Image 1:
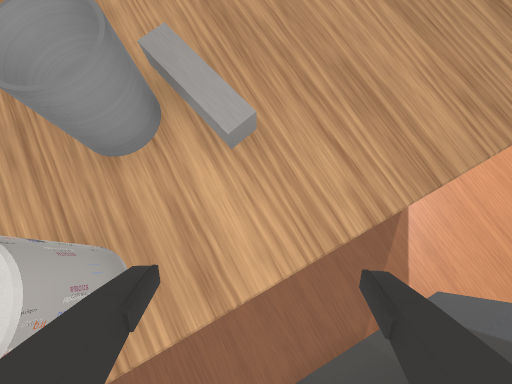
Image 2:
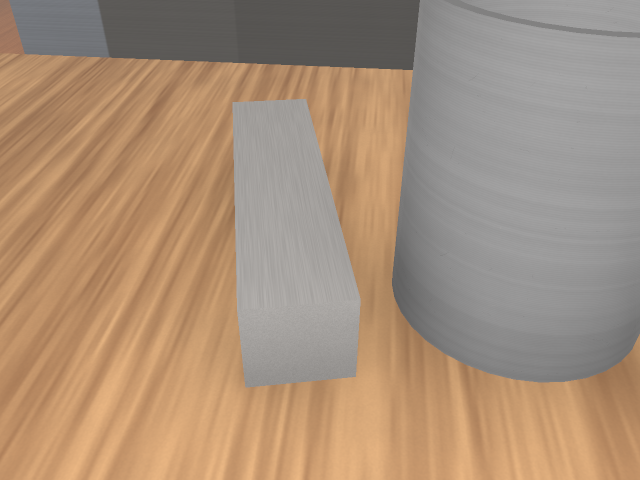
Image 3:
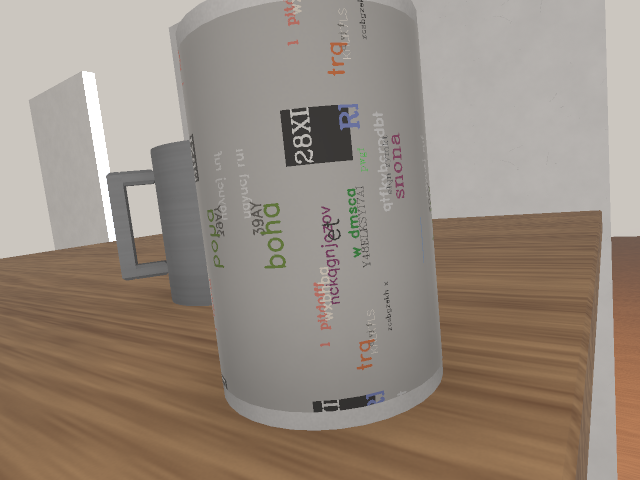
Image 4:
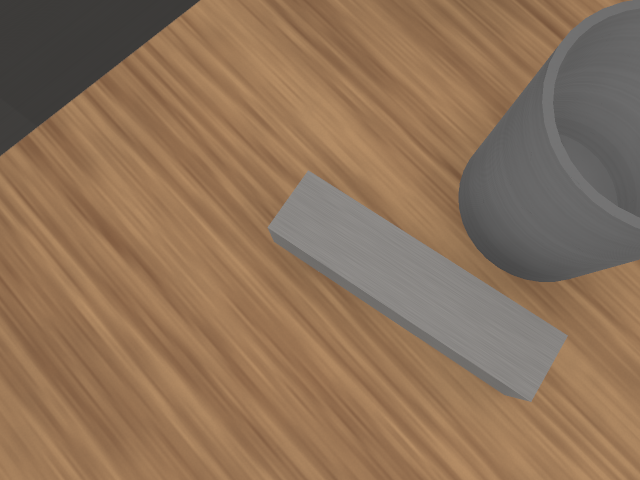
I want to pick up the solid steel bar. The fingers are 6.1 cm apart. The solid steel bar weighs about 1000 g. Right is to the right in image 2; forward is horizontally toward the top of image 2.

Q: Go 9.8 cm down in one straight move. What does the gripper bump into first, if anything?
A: Nothing
